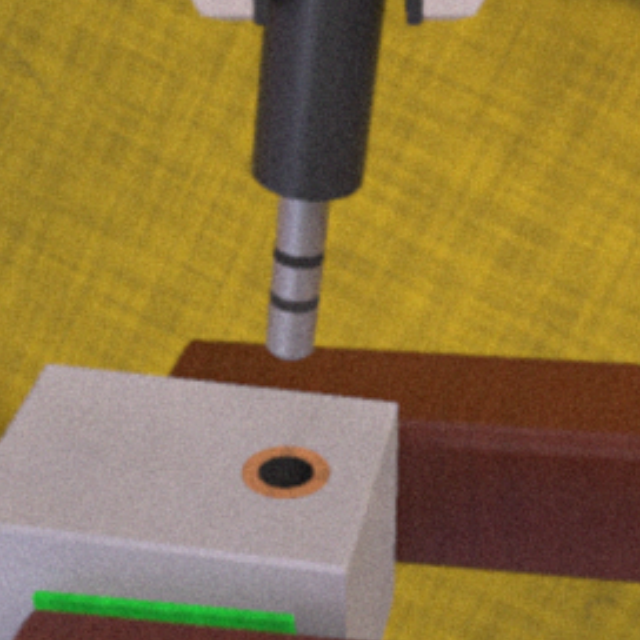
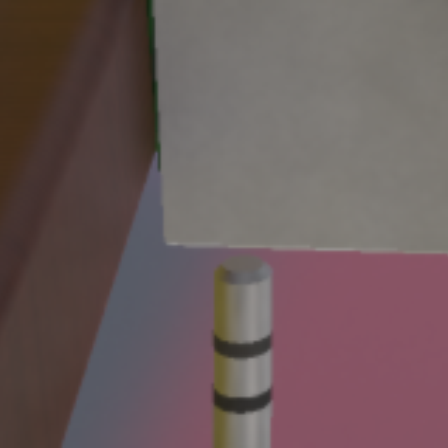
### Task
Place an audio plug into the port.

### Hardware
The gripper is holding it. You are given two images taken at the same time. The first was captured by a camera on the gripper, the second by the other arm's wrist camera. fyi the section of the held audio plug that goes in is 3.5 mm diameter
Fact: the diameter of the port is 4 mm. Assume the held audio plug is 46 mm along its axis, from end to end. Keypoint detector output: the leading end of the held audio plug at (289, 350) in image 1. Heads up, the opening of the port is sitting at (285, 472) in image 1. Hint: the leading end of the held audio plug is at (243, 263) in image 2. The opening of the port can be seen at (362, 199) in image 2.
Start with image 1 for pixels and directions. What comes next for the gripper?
Swing the audio plug's back end 6° left, pivoting on its tip. Shift the audio plug 7.5 mm closer to the camera. Then slide it straight in.
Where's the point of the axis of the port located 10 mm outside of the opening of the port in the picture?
(283, 351)
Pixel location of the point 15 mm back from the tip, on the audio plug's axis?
(308, 160)
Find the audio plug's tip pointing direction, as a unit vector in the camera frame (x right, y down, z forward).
[-0.10, 0.78, 0.61]
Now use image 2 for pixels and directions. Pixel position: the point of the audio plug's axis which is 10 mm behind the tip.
(242, 418)
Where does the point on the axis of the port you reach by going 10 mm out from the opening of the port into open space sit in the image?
(364, 351)
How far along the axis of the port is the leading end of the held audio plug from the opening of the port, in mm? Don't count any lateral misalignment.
5.2 mm
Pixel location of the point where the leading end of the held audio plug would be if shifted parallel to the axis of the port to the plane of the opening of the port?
(240, 185)
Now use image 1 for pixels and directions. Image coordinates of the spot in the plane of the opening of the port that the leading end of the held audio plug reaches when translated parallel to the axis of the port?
(290, 410)
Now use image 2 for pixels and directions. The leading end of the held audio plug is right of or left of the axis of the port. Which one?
left
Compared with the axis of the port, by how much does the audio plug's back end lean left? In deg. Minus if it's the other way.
2
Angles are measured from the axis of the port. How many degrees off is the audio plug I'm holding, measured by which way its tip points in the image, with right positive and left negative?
2°
